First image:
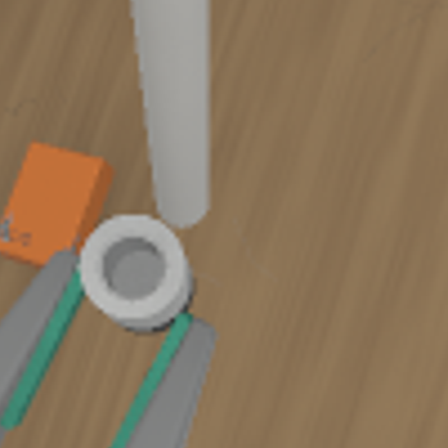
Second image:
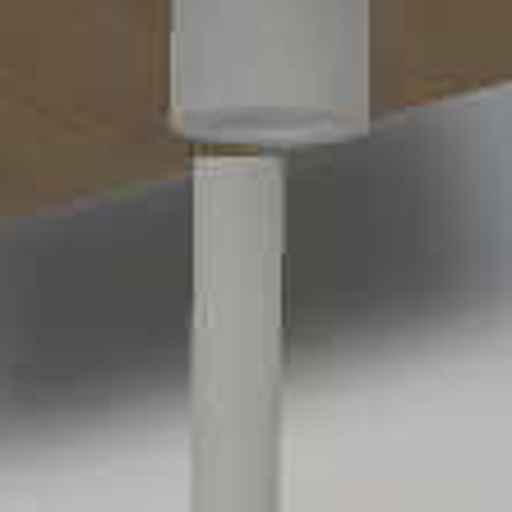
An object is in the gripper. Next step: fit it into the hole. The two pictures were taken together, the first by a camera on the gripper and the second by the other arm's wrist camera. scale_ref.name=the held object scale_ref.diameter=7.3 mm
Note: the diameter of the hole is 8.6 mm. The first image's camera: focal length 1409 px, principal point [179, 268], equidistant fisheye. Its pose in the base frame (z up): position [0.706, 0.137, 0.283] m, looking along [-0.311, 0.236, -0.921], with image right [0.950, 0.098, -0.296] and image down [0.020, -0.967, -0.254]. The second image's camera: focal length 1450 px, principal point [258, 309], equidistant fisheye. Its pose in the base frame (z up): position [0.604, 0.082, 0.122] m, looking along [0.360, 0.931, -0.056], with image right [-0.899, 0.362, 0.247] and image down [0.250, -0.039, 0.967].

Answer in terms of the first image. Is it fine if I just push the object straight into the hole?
Not yet. Swing the object's back end 2.8° left and 6.1° down in the image, pivoting on its leading end. Shift the object 7.1 mm left and 8.9 mm down in the image. Then push it straight in.
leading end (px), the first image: [182, 202]
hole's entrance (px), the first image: [131, 266]
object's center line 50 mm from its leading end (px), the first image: [173, 67]
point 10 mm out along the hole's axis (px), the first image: [124, 255]
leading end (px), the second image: [238, 159]
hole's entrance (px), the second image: [269, 127]
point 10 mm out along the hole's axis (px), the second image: [267, 260]
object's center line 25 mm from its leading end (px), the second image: [235, 462]
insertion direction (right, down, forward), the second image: [0.02, -1.00, 0.07]
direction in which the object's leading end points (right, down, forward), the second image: [0.01, -1.00, -0.05]
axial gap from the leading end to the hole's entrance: 0.5 mm
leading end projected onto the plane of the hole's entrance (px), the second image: [239, 152]
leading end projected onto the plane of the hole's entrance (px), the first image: [182, 203]
